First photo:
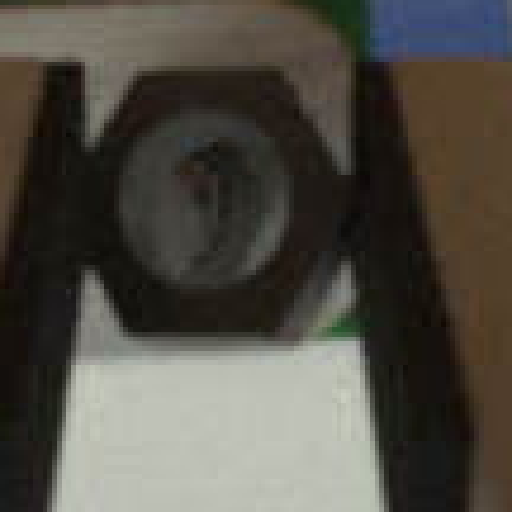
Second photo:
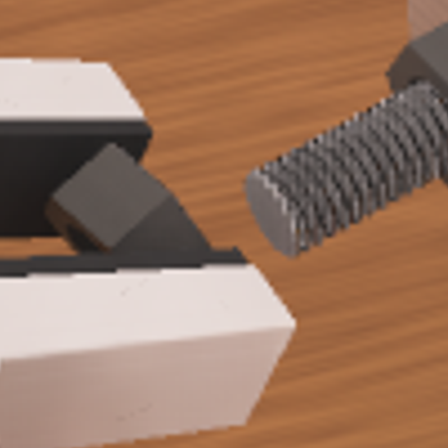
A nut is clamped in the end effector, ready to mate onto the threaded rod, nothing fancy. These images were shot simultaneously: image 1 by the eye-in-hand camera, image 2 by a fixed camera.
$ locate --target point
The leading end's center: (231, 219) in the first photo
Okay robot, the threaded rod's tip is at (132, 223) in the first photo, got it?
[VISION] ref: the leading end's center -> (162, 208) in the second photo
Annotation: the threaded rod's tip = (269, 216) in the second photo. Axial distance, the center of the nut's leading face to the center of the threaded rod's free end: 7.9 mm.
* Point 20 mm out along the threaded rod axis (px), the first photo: (85, 244)
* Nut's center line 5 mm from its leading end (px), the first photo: (215, 207)
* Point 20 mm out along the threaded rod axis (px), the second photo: (102, 308)
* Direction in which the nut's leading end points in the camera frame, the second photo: [0.71, -0.68, 0.17]
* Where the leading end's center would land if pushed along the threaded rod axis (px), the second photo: (228, 173)
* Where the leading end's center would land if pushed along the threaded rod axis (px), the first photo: (239, 213)
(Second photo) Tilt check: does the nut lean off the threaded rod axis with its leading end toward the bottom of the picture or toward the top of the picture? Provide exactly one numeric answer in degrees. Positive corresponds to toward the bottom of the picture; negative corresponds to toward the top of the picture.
-13.2
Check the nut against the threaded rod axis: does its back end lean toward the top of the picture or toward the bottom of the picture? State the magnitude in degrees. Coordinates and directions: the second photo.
Down, 13.2 deg
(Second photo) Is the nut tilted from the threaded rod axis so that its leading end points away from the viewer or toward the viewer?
Toward
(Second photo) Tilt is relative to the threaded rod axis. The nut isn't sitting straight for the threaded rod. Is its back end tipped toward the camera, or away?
Away
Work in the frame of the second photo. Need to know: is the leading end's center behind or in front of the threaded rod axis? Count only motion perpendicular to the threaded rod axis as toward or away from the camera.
Behind
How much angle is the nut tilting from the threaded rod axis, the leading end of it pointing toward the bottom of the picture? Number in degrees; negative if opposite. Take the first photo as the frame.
12.1
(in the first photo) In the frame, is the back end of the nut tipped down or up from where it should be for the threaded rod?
up
